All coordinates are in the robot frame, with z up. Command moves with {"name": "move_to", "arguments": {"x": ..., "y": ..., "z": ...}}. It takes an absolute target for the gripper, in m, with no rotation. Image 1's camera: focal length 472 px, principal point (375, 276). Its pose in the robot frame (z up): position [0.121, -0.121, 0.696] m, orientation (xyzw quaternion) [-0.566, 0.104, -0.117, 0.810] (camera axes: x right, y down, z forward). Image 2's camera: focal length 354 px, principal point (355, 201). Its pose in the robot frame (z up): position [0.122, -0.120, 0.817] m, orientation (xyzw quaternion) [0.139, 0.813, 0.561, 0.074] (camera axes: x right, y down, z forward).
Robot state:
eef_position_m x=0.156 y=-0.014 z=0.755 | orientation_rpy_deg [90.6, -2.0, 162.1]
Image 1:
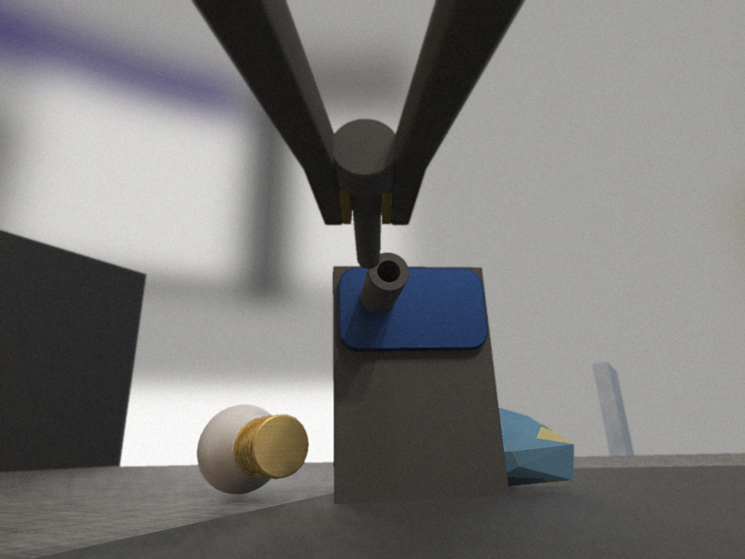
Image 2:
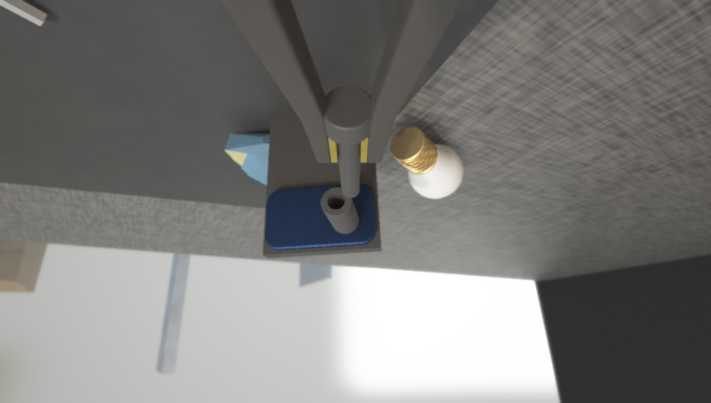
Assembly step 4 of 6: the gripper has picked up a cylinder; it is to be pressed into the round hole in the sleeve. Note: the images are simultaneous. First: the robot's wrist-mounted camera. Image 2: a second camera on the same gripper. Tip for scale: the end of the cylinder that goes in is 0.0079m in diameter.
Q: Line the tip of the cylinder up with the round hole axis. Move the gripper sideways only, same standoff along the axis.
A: {"name": "move_to", "arguments": {"x": 0.165, "y": -0.016, "z": 0.755}}
